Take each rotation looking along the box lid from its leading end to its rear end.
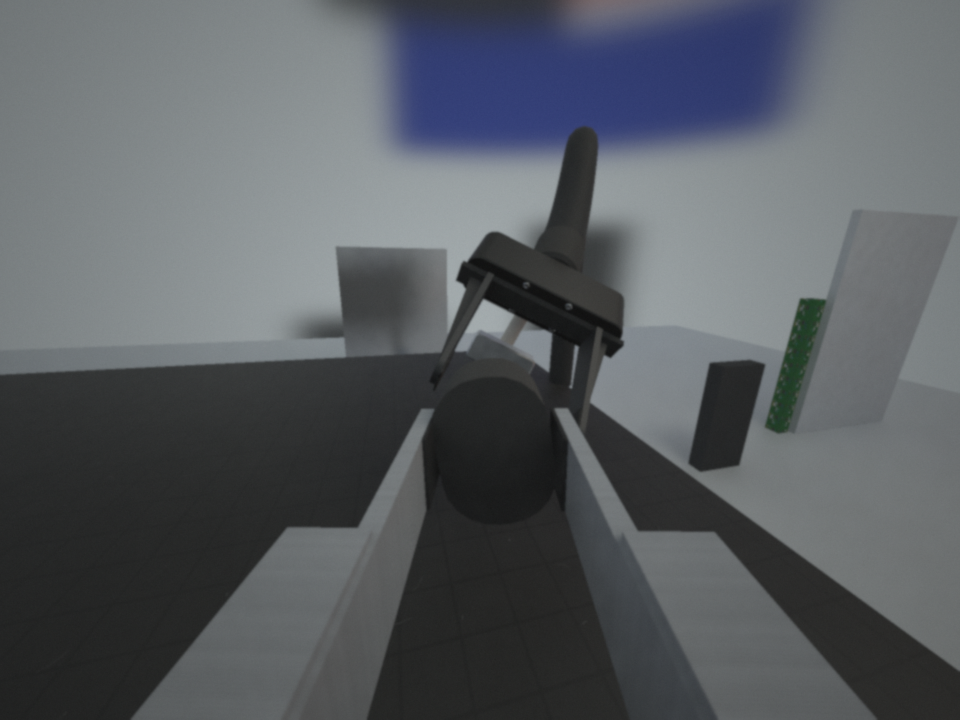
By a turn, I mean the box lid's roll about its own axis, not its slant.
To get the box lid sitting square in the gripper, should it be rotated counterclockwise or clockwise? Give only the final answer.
Counterclockwise
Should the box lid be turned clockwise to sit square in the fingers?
No
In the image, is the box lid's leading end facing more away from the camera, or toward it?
Away
